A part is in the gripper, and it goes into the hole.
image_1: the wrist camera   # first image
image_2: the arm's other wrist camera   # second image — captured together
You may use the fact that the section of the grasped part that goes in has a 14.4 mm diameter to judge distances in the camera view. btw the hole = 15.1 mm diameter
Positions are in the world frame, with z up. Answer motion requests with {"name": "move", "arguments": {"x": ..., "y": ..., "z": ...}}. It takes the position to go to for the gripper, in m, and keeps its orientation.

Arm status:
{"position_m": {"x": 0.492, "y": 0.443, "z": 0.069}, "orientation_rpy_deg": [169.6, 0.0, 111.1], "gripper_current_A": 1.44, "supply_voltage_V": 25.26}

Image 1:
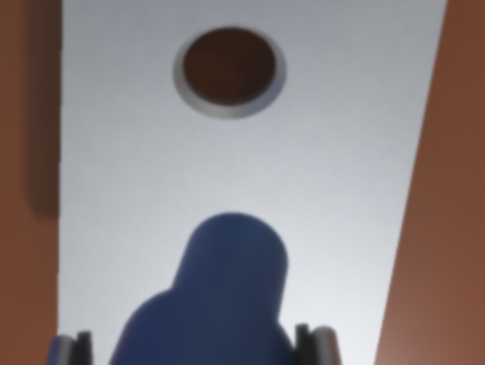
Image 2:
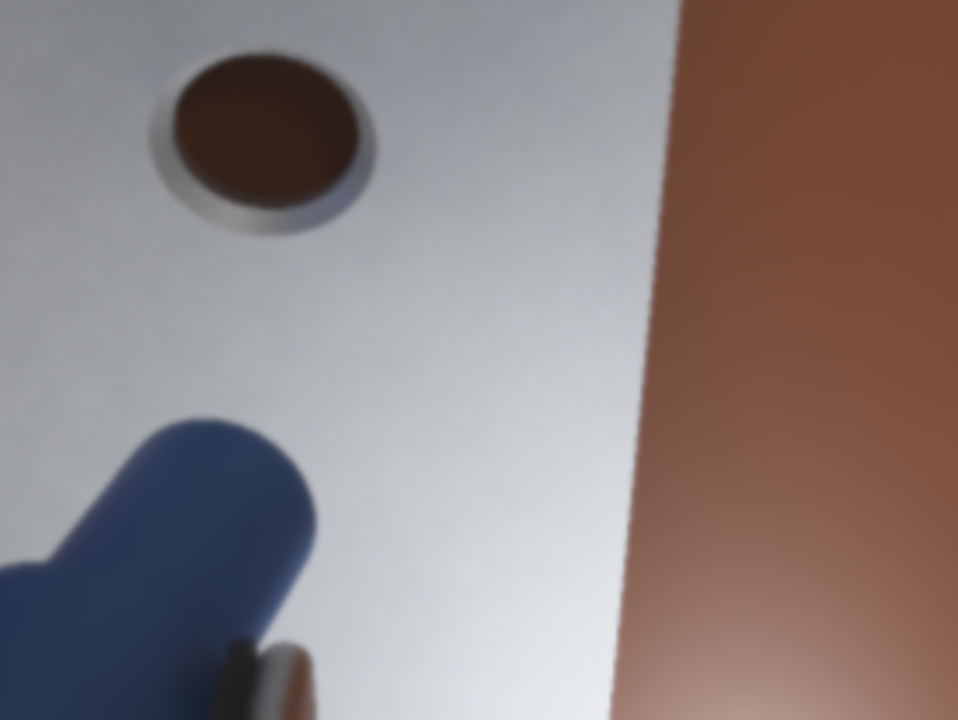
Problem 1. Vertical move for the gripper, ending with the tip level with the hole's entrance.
{"name": "move", "arguments": {"x": 0.492, "y": 0.443, "z": 0.040}}
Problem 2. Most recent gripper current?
1.44 A
